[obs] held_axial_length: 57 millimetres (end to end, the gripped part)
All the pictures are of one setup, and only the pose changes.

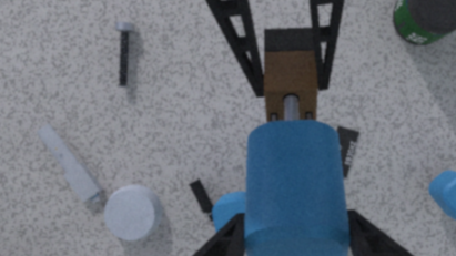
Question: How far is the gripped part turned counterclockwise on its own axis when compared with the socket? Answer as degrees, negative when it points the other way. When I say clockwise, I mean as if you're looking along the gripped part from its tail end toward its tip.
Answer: 0
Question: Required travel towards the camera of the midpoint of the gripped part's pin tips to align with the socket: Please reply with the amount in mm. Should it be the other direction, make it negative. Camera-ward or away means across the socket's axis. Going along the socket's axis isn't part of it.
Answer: 0
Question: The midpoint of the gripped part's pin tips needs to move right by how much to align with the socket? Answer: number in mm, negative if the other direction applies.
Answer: 0
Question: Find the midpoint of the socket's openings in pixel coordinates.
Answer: [291, 109]

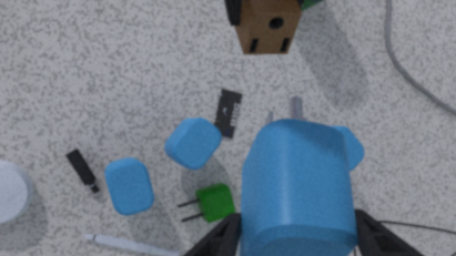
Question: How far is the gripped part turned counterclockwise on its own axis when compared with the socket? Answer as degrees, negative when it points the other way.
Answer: -3
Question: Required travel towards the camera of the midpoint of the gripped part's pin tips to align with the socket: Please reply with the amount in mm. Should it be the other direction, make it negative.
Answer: 7
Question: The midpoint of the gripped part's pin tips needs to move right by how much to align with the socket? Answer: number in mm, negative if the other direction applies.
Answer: 4
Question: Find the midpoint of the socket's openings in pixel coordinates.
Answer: [272, 35]
